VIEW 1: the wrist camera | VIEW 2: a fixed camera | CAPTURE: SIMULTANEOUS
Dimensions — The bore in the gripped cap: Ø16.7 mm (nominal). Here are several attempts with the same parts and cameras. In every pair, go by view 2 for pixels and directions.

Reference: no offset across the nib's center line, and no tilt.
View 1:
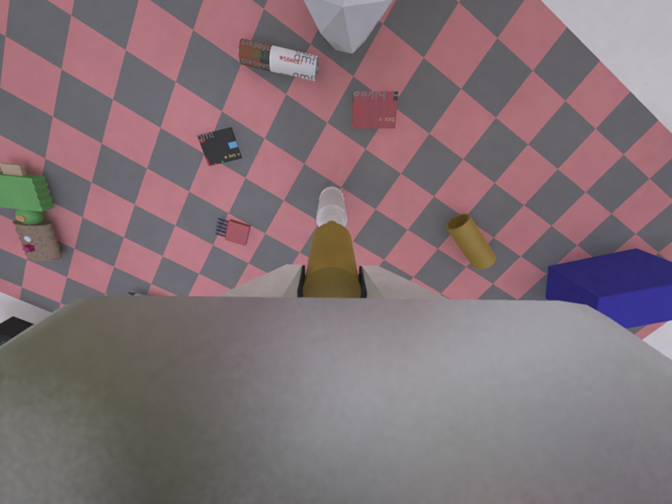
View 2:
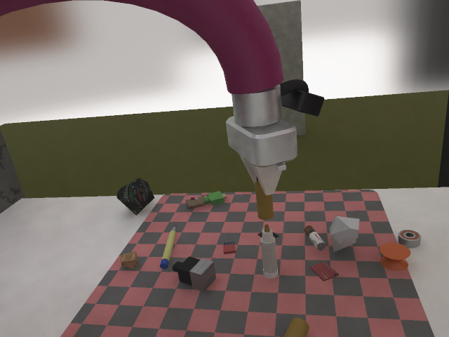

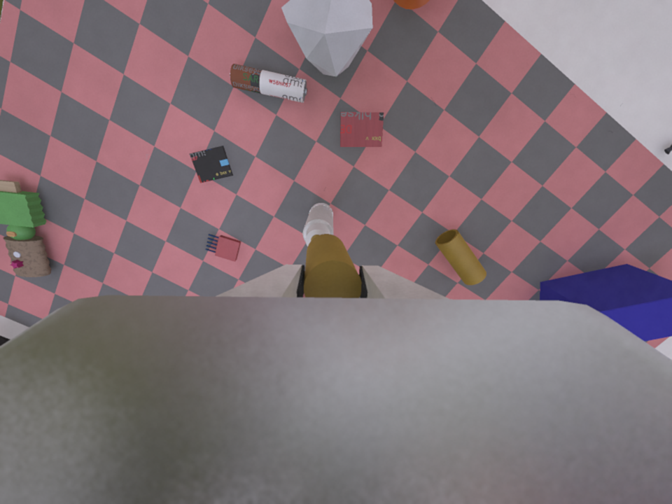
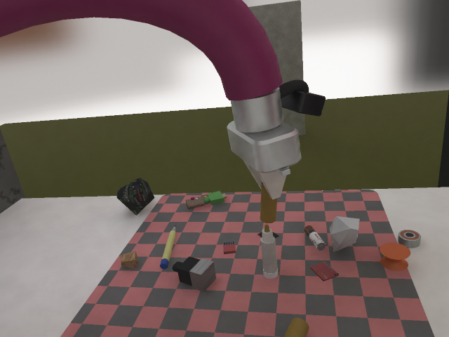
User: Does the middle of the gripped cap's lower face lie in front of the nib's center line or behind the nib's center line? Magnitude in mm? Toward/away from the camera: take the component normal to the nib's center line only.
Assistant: In front, 5.2 mm

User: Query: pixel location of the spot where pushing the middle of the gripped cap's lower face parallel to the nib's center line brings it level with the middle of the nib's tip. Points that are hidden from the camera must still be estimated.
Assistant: (268, 227)

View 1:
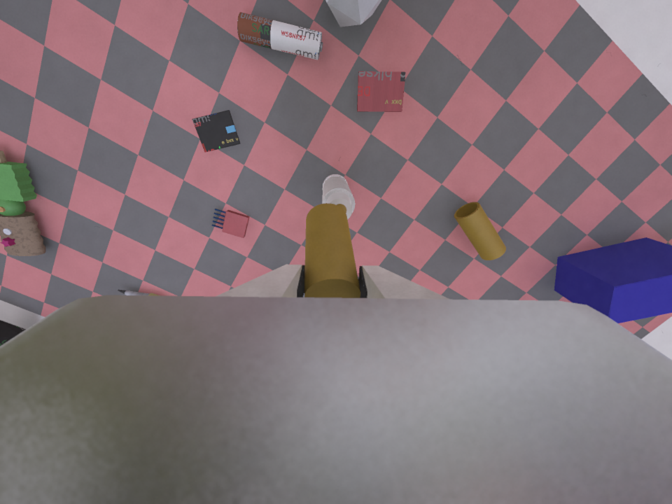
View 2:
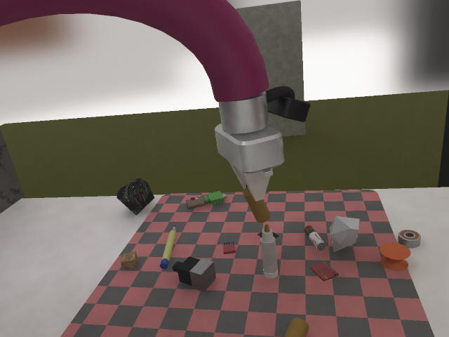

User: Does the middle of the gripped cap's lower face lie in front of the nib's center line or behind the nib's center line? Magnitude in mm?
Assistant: Behind, 6.5 mm

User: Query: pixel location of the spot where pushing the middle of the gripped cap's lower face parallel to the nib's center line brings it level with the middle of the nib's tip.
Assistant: (263, 222)
